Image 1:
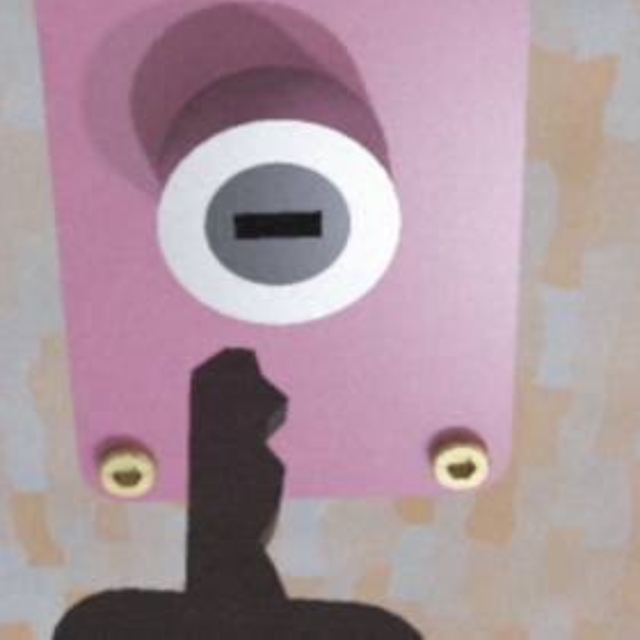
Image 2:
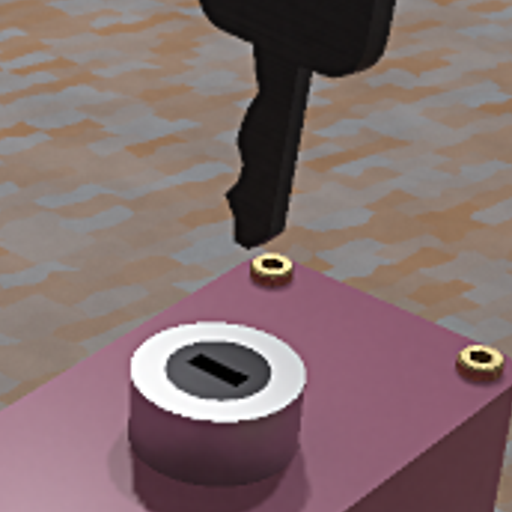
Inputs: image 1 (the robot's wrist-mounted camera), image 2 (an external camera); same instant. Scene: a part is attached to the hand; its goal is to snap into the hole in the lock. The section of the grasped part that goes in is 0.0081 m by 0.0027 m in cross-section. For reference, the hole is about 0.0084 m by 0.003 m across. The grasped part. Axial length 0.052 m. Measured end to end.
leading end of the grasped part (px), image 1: (238, 359)
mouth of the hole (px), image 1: (277, 225)
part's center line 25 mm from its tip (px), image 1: (240, 604)
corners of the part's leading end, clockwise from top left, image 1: (225, 346), (254, 348), (251, 372), (222, 370)
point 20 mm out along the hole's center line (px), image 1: (286, 355)
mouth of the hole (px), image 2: (217, 370)
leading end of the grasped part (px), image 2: (249, 243)
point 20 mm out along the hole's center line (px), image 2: (227, 240)
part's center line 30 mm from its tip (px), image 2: (287, 13)
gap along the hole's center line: 22 mm
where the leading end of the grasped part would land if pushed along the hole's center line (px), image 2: (237, 385)
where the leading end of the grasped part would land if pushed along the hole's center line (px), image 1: (235, 218)
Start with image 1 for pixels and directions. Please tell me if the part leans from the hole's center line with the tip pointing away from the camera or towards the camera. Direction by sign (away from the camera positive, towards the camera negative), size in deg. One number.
-7
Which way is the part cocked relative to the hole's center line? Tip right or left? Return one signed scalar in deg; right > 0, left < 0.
+1
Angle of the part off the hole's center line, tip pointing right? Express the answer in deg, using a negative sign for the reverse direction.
+1
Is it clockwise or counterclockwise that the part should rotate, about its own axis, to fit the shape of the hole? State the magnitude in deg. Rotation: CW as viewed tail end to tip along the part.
counterclockwise, 6 degrees
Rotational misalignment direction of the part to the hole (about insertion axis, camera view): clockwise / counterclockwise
clockwise
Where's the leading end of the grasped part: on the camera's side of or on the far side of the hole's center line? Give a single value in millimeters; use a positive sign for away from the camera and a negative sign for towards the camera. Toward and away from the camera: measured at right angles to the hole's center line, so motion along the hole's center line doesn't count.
-1
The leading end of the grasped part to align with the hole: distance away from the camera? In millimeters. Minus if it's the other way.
+1
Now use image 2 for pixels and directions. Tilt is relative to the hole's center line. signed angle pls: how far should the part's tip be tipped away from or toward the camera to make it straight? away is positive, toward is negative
+5°
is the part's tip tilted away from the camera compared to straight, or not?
no
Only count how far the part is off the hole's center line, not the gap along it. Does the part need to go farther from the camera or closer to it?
Farther from the camera, by 3 mm.
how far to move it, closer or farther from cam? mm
farther, 3 mm
